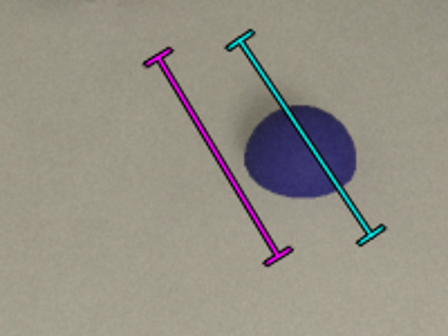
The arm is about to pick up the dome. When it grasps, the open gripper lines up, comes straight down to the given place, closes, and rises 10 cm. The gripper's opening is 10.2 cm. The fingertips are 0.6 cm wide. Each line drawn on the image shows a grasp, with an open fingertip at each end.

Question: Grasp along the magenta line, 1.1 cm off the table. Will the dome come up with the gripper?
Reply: No.
